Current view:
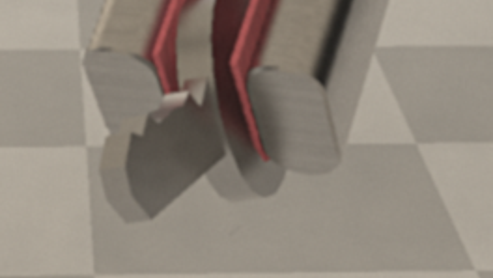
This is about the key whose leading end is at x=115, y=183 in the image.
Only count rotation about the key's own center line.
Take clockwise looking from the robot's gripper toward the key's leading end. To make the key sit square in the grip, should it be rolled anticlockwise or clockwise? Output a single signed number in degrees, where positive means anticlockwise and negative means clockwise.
15

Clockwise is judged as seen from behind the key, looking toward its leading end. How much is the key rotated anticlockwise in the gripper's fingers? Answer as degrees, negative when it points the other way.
-15
